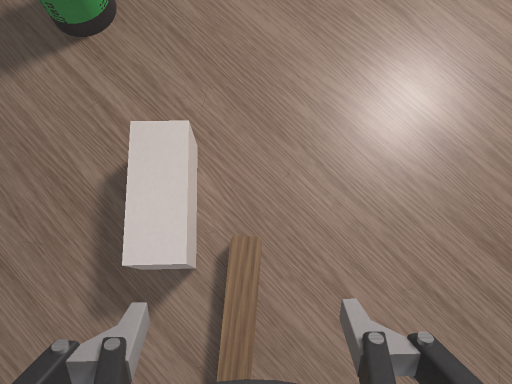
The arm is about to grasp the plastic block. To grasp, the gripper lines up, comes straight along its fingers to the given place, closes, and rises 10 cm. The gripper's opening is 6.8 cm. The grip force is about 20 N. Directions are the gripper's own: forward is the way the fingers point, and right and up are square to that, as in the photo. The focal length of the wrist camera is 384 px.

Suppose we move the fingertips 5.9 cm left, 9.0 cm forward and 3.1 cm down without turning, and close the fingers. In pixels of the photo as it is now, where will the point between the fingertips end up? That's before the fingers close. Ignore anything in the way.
(145, 245)

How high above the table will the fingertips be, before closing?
1.8 cm

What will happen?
It's held firmly, and lifts cleanly.
